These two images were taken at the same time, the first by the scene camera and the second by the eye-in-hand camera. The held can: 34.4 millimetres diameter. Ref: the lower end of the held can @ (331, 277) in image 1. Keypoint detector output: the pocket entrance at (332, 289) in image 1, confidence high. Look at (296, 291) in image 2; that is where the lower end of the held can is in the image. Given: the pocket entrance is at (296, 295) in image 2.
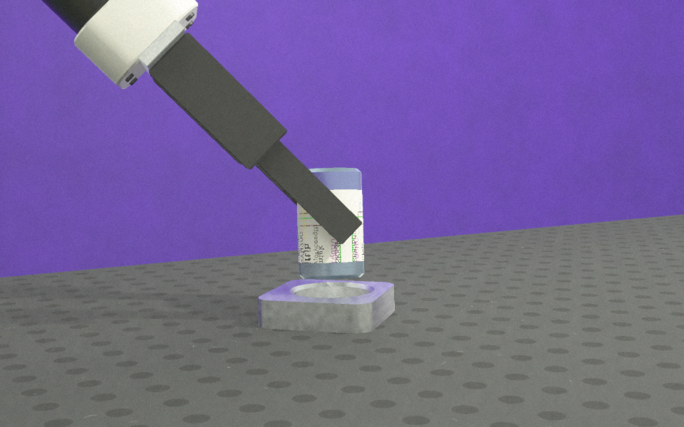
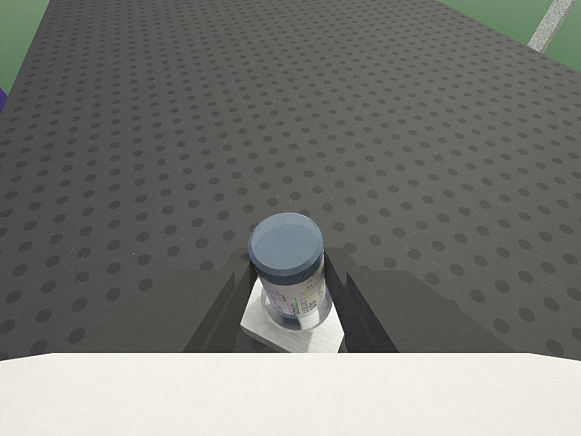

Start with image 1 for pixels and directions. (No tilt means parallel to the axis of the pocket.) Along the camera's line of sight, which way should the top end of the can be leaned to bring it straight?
Toward the camera

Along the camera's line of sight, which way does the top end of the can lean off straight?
Away from the camera

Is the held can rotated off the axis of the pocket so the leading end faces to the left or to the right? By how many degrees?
Right, 1°
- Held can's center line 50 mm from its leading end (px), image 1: (329, 182)
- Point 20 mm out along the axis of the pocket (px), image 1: (331, 252)
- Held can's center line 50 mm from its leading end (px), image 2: (286, 247)
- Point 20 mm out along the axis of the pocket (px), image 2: (297, 281)
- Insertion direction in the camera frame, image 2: [0.00, 0.61, 0.79]
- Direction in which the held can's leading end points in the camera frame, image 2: [0.12, 0.61, 0.78]
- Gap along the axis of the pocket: 6 mm
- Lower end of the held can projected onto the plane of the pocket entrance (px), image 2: (296, 295)
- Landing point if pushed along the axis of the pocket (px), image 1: (332, 289)
